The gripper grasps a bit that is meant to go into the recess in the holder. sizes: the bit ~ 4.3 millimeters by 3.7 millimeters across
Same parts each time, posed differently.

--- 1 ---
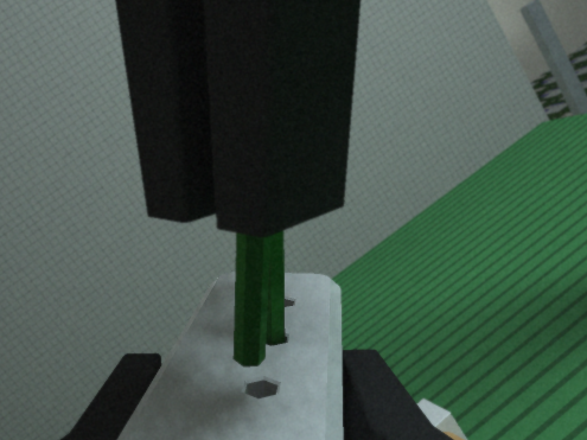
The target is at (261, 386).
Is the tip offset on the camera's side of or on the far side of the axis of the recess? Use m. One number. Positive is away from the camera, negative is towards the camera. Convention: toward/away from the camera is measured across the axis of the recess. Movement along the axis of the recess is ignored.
-0.0030
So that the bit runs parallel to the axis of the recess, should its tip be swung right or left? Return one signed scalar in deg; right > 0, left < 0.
3.3
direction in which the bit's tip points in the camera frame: [-0.03, 0.95, 0.32]

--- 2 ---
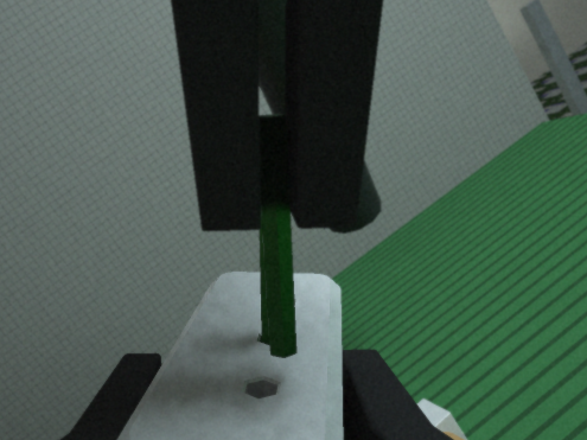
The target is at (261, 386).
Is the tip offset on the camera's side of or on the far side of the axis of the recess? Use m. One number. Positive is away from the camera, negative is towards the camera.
0.0016
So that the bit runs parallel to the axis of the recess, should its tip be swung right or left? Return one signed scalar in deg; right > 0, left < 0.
-2.3
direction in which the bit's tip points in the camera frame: [0.07, 0.94, 0.32]

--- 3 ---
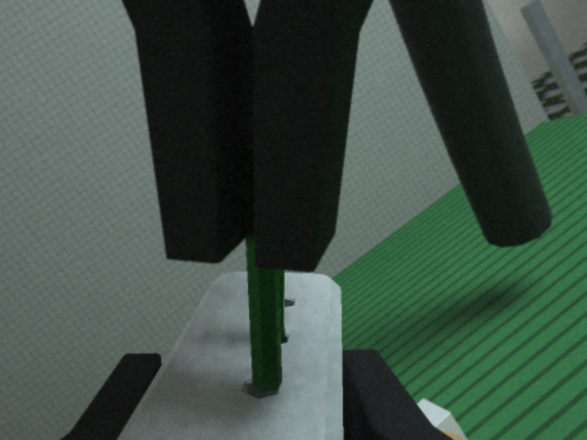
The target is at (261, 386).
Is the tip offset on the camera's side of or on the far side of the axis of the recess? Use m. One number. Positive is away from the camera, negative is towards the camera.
-0.0013
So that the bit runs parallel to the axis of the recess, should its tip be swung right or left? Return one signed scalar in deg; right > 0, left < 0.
-1.0
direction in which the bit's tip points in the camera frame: [0.04, 0.96, 0.29]

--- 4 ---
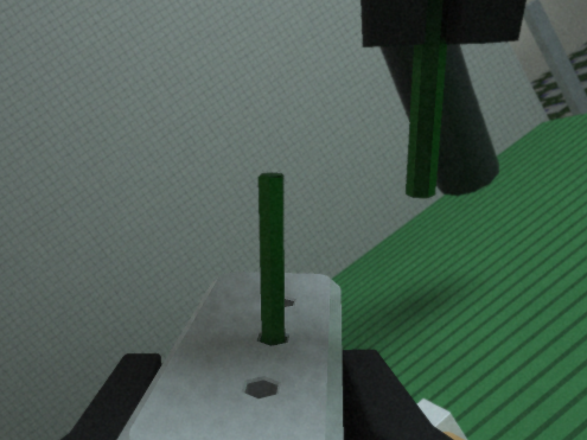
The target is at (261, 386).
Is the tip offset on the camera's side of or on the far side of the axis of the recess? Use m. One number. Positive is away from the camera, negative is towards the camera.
0.0155
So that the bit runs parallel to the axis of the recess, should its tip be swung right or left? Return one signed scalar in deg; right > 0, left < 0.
-0.3
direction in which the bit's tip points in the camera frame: [0.03, 0.94, 0.33]
